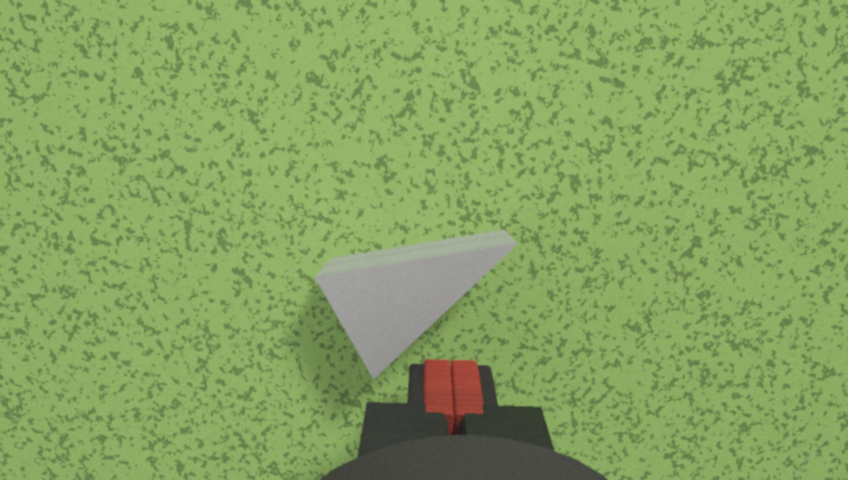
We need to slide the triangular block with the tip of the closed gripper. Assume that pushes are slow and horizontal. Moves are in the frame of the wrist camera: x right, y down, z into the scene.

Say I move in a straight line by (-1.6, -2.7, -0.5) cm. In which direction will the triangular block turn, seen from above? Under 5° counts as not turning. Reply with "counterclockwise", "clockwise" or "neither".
clockwise
